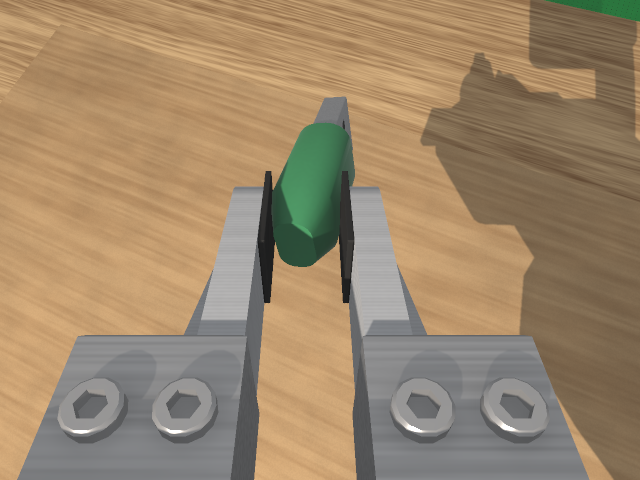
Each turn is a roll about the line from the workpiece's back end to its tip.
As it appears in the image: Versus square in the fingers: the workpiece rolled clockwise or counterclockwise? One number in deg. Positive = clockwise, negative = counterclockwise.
-10

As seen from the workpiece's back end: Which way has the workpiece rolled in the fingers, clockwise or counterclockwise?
Counterclockwise

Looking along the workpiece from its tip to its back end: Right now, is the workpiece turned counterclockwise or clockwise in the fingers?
Clockwise

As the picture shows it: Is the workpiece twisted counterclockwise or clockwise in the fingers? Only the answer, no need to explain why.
Counterclockwise
